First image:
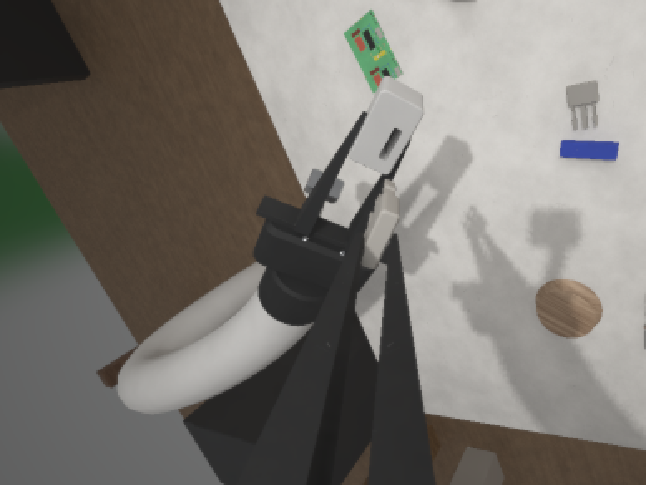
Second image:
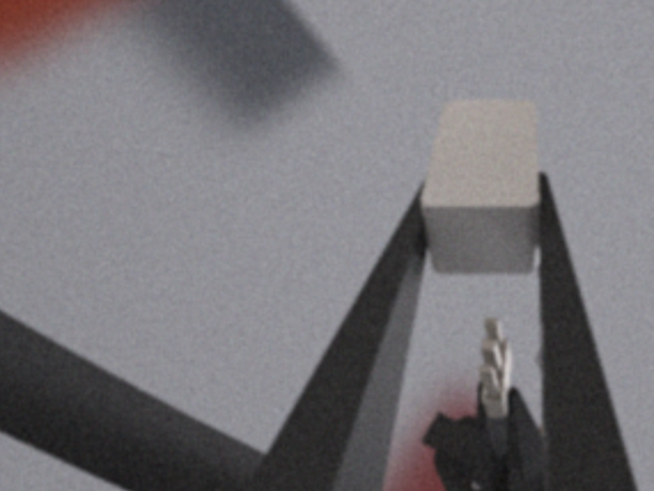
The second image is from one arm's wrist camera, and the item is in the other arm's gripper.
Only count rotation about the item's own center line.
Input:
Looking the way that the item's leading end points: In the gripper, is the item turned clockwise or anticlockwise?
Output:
Clockwise

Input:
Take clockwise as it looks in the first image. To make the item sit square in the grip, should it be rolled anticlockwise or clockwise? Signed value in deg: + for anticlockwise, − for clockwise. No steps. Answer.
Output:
+23
